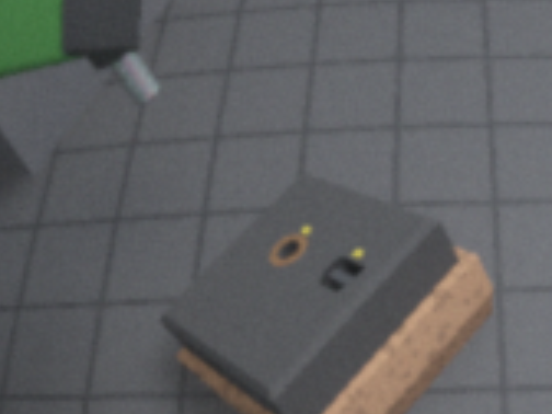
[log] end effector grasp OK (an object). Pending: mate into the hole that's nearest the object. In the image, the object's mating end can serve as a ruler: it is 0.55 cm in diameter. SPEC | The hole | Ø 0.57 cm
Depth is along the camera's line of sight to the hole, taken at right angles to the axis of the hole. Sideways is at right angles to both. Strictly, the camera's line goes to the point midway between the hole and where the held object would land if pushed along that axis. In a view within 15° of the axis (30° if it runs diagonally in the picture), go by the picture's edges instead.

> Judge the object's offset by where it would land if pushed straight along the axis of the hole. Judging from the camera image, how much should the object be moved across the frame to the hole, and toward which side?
5 mm toward the right
